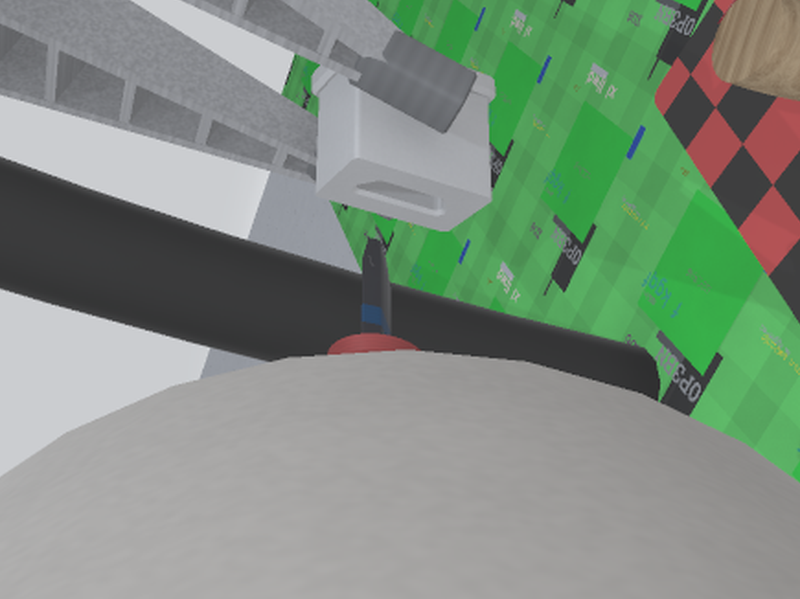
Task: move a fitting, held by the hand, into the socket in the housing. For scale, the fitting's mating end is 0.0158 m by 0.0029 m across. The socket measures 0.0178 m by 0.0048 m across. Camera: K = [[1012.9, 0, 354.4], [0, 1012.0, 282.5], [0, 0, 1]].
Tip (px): [378, 250]
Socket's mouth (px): [403, 197]
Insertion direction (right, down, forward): [0.02, -0.91, 0.41]
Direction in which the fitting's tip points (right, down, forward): [0.01, -0.91, 0.41]
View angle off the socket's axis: 61°
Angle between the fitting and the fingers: 56°
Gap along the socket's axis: 11.8 mm
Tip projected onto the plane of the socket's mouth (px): [378, 189]
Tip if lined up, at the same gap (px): [404, 257]
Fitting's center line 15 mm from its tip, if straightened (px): [377, 331]
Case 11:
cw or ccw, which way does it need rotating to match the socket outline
ccw
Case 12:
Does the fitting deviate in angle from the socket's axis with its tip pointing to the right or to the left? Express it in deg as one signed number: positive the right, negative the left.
0
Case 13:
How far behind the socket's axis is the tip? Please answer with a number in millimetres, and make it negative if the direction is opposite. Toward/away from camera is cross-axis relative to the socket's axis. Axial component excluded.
-2.8
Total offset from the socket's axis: 5.3 mm
